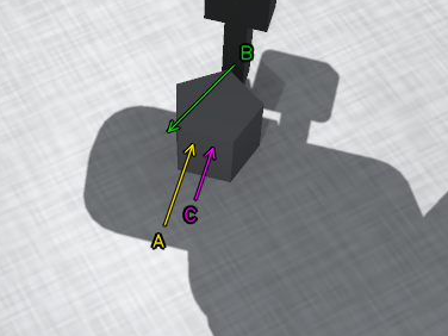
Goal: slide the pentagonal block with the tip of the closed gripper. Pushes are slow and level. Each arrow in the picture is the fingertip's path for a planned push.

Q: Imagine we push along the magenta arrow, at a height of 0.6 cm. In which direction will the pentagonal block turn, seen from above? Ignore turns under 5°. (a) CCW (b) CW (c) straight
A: c

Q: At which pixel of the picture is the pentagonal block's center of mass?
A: (214, 126)

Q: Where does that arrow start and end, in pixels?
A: From (195, 199) to (212, 148)
